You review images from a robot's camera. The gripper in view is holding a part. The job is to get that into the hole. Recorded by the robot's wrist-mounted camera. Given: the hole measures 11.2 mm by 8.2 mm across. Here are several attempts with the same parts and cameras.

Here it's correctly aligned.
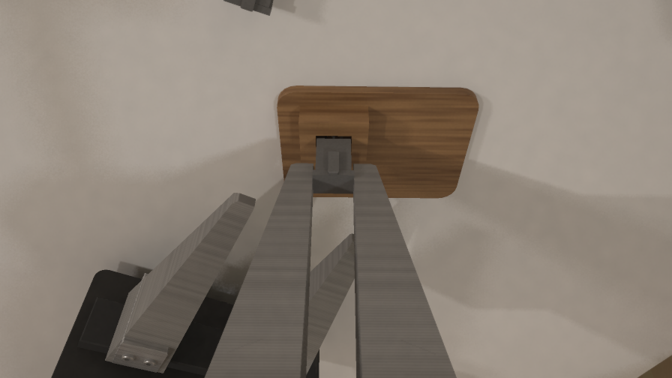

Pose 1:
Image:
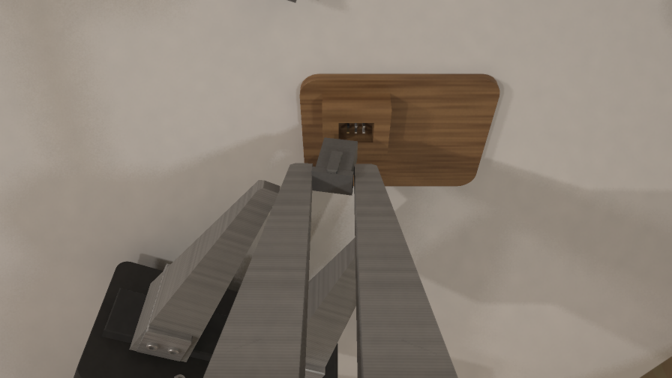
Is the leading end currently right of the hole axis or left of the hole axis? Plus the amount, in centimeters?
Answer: 0.48 cm left

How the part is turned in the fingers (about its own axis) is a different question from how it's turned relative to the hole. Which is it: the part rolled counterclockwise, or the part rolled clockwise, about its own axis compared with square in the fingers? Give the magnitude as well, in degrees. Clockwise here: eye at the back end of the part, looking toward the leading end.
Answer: 0.7 degrees counterclockwise

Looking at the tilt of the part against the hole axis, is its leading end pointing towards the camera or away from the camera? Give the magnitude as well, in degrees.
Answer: 2.7 degrees away
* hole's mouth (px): (356, 132)
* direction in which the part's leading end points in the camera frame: [0.17, -0.70, 0.69]
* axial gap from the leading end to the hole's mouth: 0.49 cm

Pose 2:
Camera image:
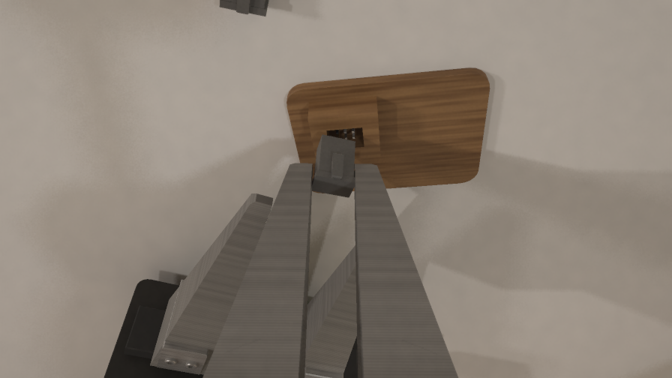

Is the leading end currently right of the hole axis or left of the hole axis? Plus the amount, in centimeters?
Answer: 0.31 cm left

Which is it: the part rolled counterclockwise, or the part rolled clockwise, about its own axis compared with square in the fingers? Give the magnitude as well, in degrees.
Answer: 13.6 degrees clockwise

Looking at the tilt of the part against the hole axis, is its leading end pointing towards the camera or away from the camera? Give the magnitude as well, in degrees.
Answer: 7.4 degrees towards
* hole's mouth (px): (345, 138)
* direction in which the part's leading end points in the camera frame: [0.05, -0.82, 0.57]
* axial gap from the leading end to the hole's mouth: 0.28 cm

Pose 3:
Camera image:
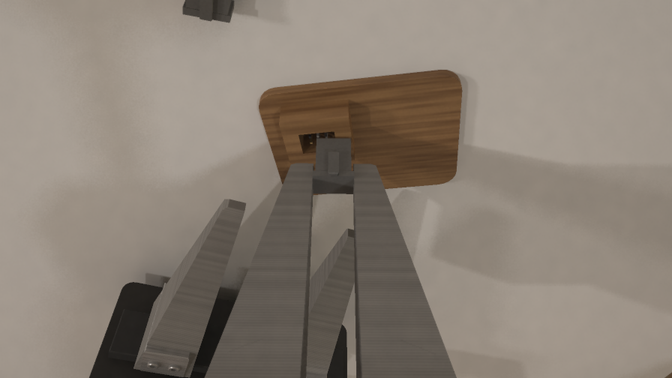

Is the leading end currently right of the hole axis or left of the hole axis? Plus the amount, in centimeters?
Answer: 0.48 cm right

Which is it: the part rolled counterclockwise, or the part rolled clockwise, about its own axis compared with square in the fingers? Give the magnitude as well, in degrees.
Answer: 0.0 degrees

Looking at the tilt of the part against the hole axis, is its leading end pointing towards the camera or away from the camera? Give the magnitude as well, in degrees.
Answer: 1.1 degrees towards
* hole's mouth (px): (318, 142)
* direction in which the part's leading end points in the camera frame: [0.00, -0.76, 0.65]
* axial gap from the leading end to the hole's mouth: 0.12 cm

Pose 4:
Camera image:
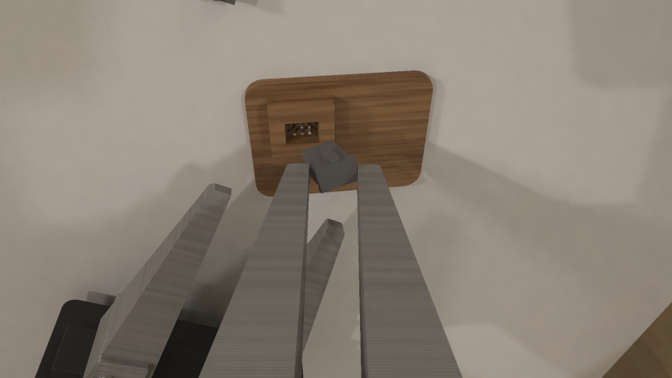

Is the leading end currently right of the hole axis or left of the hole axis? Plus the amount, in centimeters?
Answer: 0.42 cm right

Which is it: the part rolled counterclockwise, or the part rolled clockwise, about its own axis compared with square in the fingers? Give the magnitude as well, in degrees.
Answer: 10.8 degrees counterclockwise

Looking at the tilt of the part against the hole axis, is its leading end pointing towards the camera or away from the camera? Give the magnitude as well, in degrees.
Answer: 13.0 degrees away
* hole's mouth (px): (302, 133)
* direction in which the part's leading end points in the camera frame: [-0.38, -0.41, 0.83]
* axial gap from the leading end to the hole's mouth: 1.04 cm

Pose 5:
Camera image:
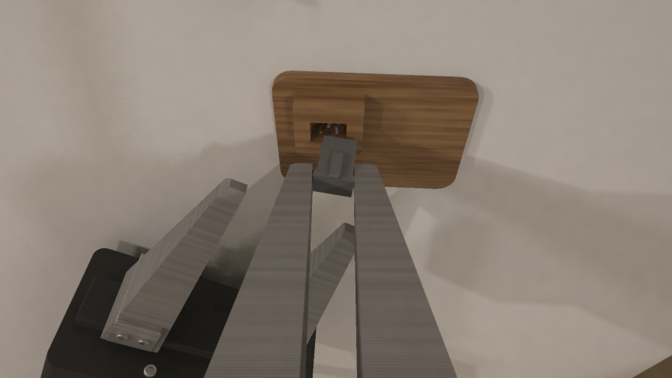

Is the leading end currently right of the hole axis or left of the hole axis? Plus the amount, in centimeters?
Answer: 0.38 cm right

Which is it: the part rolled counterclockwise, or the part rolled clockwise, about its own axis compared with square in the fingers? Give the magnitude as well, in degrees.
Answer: 5.1 degrees clockwise

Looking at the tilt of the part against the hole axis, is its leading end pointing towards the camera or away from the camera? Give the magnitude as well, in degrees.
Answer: 4.6 degrees towards
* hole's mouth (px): (328, 133)
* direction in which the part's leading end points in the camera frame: [0.13, -0.81, 0.58]
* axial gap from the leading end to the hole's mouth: 0.15 cm

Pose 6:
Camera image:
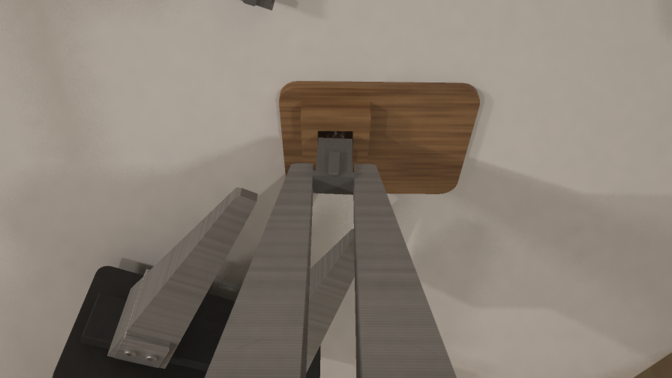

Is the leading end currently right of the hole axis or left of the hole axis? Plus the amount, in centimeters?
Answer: 0.00 cm

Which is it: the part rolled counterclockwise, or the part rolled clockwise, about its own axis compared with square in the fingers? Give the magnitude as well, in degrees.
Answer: 0.3 degrees clockwise

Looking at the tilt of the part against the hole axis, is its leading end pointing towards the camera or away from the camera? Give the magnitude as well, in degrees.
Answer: 2.5 degrees towards
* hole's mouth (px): (335, 140)
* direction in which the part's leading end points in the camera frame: [0.04, -0.77, 0.64]
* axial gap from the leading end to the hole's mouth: 0.22 cm

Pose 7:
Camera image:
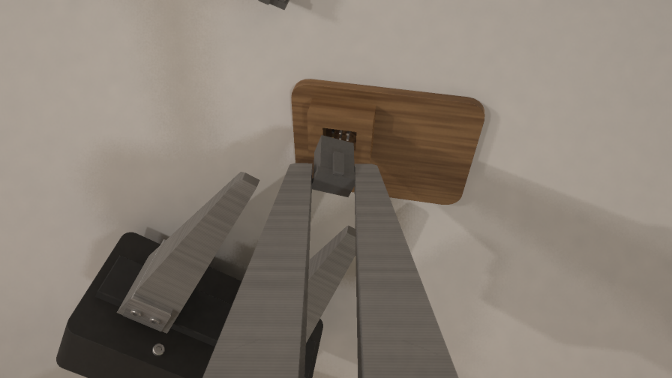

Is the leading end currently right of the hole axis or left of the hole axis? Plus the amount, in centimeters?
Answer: 0.11 cm left

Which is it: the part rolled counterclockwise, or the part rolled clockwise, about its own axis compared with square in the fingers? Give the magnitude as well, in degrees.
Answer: 17.8 degrees clockwise
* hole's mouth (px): (339, 139)
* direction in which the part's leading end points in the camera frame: [0.00, -0.74, 0.67]
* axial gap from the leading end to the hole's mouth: 0.81 cm
